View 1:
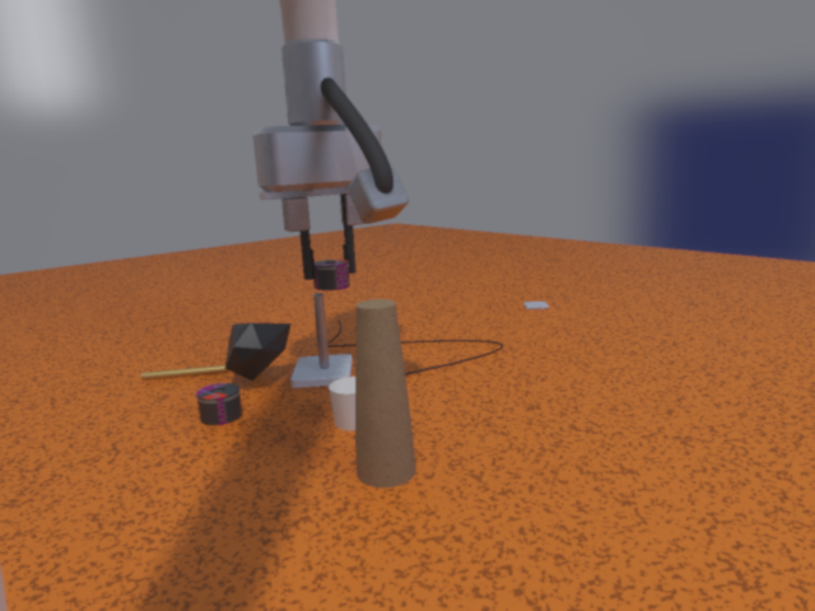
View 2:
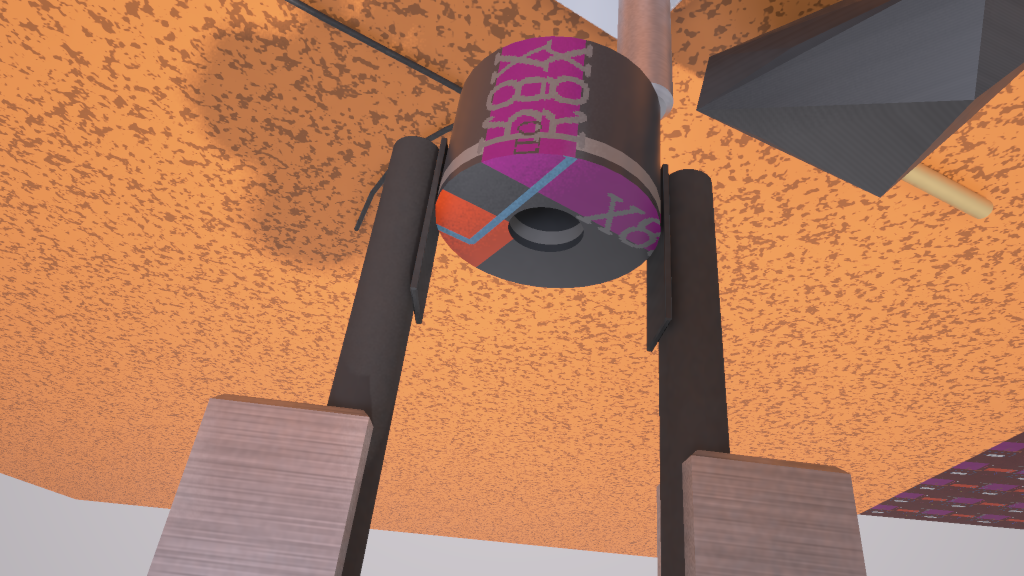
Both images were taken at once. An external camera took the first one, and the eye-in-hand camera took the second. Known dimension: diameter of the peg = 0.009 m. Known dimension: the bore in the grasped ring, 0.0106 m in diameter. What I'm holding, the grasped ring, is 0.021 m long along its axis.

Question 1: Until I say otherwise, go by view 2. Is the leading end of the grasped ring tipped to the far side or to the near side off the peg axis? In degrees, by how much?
0°
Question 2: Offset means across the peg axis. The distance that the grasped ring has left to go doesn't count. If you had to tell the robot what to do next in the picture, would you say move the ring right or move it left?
I'd say move it right.
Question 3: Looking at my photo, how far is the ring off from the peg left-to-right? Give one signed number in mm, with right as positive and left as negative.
-13.2 mm
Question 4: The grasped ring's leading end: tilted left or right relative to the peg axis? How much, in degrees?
1° right
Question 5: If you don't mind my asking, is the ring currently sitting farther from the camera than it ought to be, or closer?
closer
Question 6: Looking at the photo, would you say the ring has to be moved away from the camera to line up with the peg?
Yes
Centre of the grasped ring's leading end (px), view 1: (331, 286)
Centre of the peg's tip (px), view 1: (318, 293)
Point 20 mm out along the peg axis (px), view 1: (316, 270)
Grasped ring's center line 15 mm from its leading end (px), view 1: (330, 269)
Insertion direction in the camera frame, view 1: [0.05, 0.97, 0.24]
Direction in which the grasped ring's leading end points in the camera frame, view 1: [0.03, 0.97, 0.24]
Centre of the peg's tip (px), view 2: (644, 109)
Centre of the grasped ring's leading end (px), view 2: (558, 119)
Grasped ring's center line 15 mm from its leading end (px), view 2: (549, 195)
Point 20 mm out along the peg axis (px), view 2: (644, 211)
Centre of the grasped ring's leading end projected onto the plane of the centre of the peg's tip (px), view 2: (559, 102)
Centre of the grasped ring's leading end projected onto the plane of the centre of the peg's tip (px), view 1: (332, 291)
